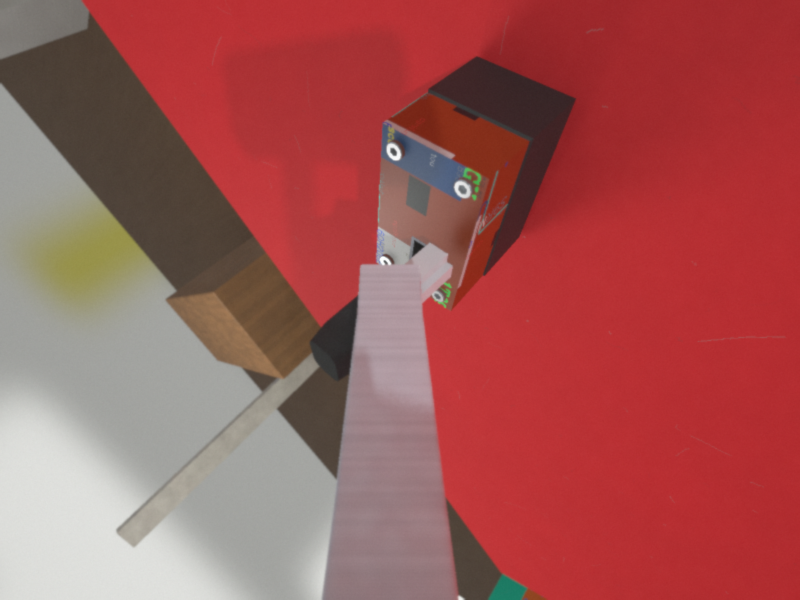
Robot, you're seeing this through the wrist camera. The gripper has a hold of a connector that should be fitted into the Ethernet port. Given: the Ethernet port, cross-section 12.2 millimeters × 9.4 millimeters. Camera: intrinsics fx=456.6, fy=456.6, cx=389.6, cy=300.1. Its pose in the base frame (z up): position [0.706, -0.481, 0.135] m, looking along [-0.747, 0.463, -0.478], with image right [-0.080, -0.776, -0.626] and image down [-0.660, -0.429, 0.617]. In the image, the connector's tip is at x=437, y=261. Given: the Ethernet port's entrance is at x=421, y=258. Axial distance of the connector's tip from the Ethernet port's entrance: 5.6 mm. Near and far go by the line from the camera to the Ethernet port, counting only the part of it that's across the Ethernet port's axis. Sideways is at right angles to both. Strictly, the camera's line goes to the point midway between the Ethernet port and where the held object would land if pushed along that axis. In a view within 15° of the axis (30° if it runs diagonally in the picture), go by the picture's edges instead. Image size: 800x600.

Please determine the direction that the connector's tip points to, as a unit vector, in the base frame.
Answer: [0.02, -0.07, -1.00]
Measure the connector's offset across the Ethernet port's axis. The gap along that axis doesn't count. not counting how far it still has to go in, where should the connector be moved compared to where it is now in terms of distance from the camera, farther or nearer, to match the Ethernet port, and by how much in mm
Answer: farther, 12.8 mm
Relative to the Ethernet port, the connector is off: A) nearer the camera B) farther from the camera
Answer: A
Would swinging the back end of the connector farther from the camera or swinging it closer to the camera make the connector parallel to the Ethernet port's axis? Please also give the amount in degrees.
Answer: closer, 3 degrees
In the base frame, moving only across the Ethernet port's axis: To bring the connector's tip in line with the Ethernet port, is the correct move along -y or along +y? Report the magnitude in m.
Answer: +y, 0.0104 m
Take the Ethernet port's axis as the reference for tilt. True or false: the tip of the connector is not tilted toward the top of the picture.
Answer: True
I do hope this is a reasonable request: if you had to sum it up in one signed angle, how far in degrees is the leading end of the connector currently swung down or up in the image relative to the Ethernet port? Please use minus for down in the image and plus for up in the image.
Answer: -3°
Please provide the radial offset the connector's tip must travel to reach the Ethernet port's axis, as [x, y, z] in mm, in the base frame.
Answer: [-8.6, 10.4, 0.0]
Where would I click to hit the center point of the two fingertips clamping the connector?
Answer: x=390, y=295
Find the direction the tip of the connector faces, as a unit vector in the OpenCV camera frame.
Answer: [0.68, -0.60, 0.43]
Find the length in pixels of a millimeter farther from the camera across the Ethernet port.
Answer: 1.8
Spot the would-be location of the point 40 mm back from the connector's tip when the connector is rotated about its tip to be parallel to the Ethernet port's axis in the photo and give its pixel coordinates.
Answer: x=346, y=351
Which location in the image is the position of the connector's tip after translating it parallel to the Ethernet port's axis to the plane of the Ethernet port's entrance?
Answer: x=448, y=250
